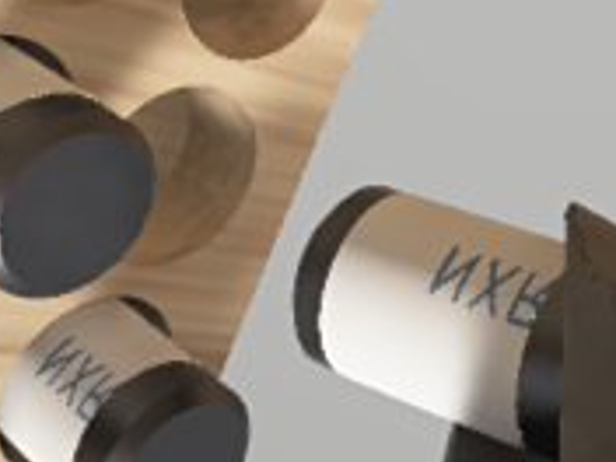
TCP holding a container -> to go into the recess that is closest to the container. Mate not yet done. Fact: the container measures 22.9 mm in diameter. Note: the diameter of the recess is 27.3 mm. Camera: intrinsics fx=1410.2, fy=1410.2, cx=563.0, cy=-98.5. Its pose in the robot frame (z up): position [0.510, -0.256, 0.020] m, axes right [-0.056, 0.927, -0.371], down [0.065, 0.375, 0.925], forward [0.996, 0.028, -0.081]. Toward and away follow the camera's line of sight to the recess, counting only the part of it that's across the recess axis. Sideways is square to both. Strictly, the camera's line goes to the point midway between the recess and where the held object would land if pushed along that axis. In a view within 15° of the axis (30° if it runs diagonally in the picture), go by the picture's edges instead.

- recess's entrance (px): x=176, y=176
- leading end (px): x=344, y=270
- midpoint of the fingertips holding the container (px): x=576, y=340
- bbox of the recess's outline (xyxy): [88, 85, 256, 266]
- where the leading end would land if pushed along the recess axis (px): x=182, y=165
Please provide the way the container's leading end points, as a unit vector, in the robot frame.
[0.55, -0.82, 0.14]
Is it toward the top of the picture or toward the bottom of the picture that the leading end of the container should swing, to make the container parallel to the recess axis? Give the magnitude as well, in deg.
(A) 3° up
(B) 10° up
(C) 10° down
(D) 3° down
B
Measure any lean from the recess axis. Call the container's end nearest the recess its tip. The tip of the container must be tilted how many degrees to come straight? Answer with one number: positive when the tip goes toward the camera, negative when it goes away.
-6°
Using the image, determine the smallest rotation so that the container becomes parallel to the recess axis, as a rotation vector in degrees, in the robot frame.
[6, 5, 8]
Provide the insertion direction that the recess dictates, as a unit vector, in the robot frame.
[0.67, -0.74, 0.00]
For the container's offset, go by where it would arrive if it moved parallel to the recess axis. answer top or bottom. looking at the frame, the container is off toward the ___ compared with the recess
top
